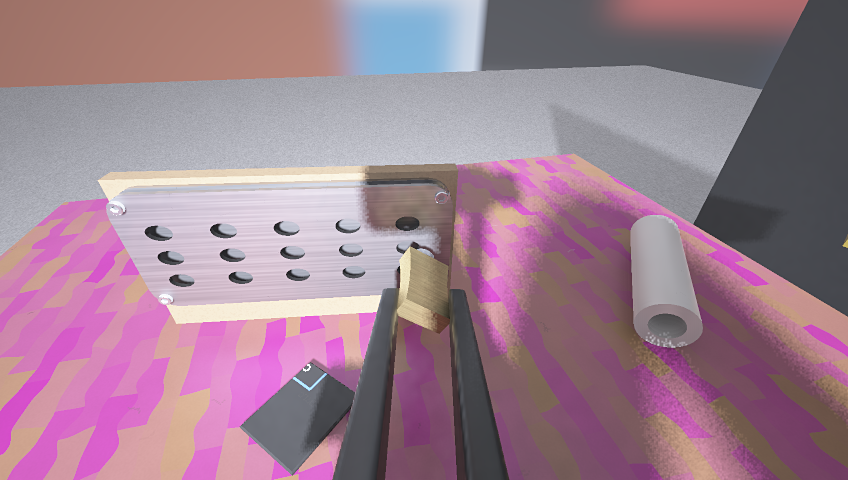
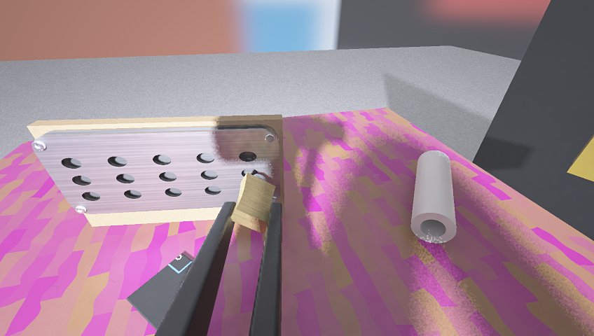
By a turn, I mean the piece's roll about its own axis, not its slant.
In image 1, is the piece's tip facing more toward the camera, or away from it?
Away

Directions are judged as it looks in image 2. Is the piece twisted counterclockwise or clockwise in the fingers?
Clockwise

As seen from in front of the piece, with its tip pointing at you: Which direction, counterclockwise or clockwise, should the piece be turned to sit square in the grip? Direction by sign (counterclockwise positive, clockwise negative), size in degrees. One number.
-32
